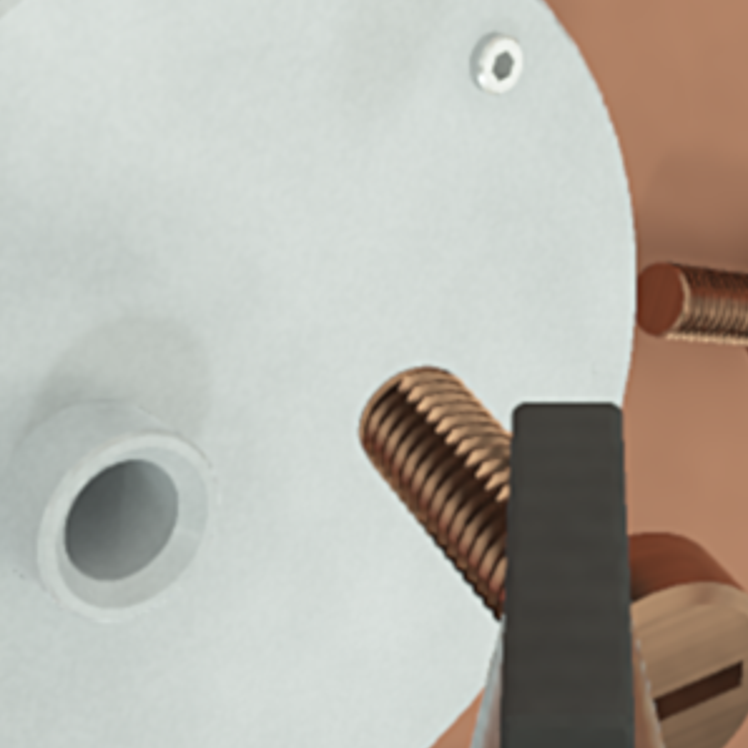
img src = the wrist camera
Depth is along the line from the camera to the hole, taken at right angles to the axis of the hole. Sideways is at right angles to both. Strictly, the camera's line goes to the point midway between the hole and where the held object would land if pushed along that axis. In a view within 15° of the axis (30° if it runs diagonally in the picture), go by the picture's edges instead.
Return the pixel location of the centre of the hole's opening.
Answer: [134, 529]

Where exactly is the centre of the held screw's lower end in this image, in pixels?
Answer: [411, 416]

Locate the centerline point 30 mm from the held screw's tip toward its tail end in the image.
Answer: [600, 637]

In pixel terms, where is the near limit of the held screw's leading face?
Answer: [374, 387]

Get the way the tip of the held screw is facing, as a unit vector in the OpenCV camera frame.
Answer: [-0.49, -0.57, 0.65]

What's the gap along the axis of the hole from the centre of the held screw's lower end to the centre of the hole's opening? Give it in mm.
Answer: 13.8 mm

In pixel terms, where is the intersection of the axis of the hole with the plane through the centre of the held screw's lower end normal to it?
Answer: [233, 599]

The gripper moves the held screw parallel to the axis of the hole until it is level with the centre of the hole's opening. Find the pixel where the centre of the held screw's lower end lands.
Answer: [306, 357]

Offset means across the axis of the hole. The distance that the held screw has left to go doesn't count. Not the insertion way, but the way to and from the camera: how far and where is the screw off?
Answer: 5.8 mm too far from the camera

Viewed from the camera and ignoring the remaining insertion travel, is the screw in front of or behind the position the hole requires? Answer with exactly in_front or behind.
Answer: behind

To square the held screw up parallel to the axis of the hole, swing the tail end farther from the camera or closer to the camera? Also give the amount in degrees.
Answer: farther, 6°

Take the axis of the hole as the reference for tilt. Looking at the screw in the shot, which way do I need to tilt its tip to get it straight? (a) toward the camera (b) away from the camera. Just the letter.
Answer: a

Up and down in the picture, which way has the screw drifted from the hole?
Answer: Up
